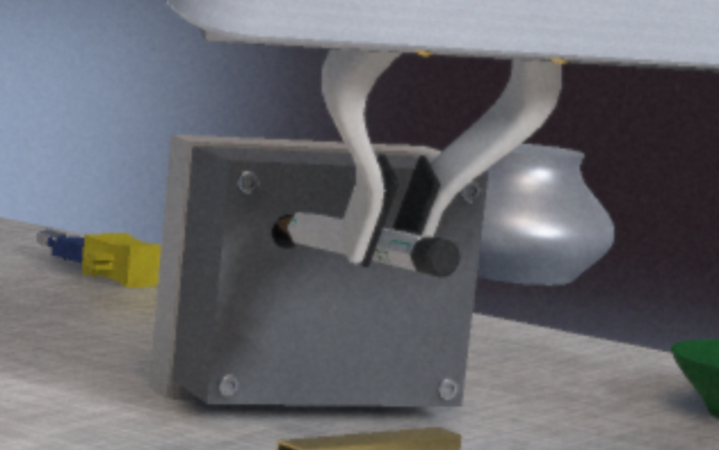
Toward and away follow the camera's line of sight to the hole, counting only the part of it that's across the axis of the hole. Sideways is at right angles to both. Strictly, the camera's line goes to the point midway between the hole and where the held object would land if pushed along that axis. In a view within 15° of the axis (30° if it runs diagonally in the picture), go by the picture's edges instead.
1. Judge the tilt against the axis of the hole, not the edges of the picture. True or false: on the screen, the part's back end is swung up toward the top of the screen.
True
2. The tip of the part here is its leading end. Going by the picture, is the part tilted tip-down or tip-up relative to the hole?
tip-down
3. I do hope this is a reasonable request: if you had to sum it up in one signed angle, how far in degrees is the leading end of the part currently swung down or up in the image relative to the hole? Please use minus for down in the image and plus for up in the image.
-4.9°
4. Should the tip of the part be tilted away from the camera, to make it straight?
Yes
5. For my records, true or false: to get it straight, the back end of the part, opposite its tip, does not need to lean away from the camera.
True
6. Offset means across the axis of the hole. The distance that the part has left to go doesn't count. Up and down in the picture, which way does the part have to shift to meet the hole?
Down
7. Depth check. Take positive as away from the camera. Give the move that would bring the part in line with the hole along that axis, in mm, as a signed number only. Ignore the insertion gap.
+7.1
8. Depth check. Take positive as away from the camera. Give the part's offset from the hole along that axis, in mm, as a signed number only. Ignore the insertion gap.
-7.1
